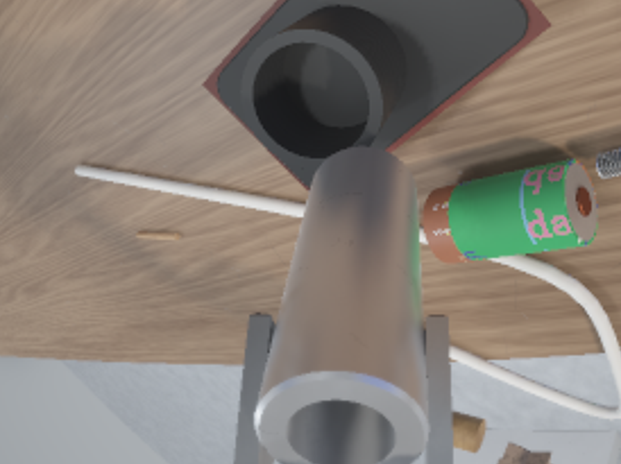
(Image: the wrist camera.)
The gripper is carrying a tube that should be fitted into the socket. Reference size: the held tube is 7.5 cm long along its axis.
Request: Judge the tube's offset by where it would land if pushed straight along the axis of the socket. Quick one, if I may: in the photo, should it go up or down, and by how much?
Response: Up, 19.0 mm

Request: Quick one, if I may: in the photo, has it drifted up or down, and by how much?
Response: Down, 19.0 mm

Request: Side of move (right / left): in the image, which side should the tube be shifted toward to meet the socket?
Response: Left

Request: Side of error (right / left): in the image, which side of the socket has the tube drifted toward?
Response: Right

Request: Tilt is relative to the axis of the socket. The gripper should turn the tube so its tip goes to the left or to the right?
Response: So the tip goes to the right.

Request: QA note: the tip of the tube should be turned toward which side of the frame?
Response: Right
